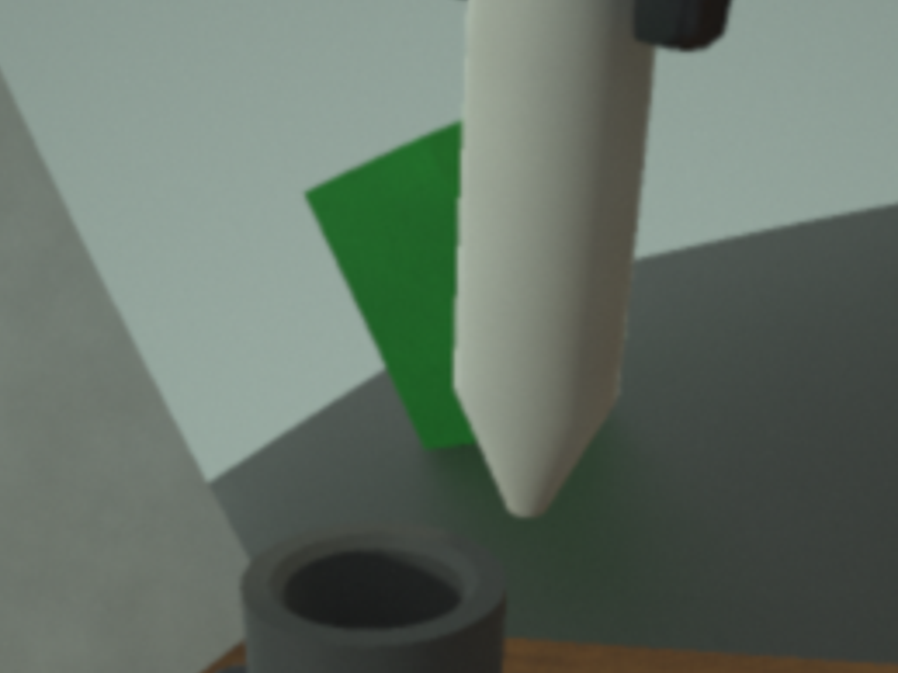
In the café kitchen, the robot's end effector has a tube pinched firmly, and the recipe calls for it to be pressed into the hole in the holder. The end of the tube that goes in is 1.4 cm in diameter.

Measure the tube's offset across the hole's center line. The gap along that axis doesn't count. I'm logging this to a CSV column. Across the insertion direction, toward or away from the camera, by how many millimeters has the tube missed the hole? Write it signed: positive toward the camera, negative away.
-9.3
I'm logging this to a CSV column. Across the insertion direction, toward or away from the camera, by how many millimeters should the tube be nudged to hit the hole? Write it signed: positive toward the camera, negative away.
9.3
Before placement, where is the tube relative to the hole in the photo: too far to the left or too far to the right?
It's too far to the right.
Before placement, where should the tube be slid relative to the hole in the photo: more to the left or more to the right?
It should be slid more to the left.
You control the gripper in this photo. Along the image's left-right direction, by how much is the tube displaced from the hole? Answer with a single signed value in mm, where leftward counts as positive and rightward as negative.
-13.4 mm
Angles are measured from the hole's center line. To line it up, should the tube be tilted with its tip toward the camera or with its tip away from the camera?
Tilt it 11° with its tip toward the camera.
